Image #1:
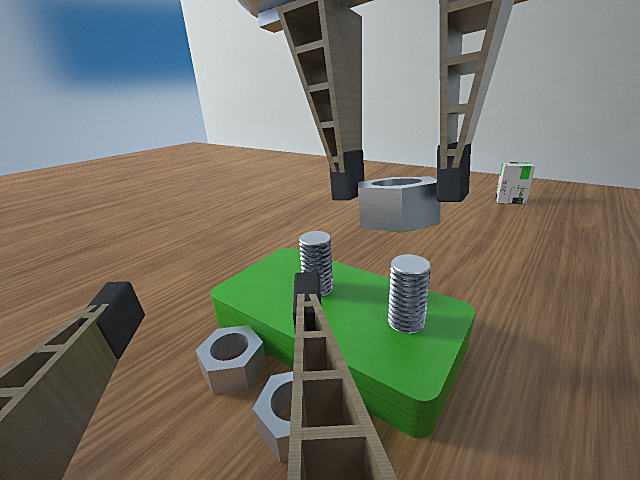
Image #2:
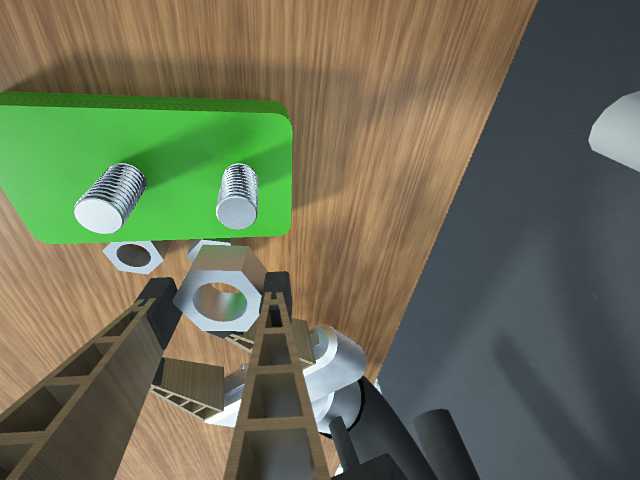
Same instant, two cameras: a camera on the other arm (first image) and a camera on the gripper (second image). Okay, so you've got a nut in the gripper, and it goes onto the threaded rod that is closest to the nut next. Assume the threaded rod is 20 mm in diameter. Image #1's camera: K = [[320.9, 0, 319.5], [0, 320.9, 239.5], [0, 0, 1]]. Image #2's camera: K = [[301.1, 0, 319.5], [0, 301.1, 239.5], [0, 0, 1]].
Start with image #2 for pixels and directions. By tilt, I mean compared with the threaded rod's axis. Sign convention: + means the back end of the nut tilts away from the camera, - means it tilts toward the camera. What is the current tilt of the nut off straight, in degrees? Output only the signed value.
-4
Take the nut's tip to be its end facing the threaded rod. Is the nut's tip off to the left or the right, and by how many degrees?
The right, 8°
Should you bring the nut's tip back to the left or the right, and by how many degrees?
The left, 8°
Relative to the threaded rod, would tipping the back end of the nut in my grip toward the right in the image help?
Yes
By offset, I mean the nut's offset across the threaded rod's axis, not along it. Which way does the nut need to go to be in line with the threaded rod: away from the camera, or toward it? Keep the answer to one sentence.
It needs to go toward the camera.
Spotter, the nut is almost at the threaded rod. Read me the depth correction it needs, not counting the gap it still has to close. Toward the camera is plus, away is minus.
+14.4 mm
